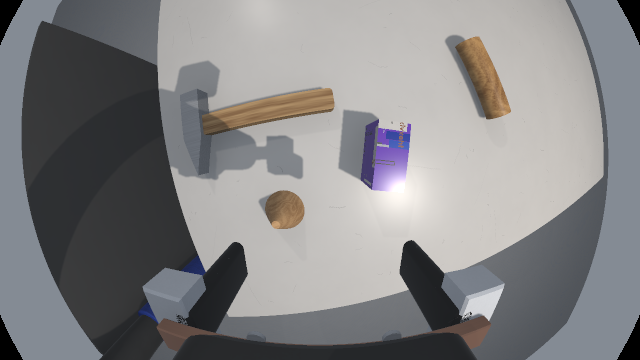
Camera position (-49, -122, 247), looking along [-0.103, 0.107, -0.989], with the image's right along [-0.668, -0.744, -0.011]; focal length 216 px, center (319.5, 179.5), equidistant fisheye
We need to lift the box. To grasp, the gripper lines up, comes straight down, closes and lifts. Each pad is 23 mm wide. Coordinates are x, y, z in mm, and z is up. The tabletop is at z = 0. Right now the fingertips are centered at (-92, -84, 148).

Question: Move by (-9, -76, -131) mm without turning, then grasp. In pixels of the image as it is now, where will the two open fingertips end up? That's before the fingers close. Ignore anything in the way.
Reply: (343, 161) and (415, 161)

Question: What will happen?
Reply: It's held firmly, and lifts cleanly.

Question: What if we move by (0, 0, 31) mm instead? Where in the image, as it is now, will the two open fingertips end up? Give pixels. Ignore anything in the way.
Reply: (225, 293) and (422, 291)

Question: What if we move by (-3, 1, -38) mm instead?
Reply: (265, 237) and (383, 236)

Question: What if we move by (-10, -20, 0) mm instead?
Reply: (283, 252) and (435, 245)

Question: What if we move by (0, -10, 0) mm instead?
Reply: (259, 249) and (414, 245)

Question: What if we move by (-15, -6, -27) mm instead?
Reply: (281, 250) and (405, 246)

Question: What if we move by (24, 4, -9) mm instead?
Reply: (218, 226) and (364, 228)

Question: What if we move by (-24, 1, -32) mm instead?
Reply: (285, 261) and (402, 257)

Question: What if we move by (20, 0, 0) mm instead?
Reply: (221, 233) and (379, 234)
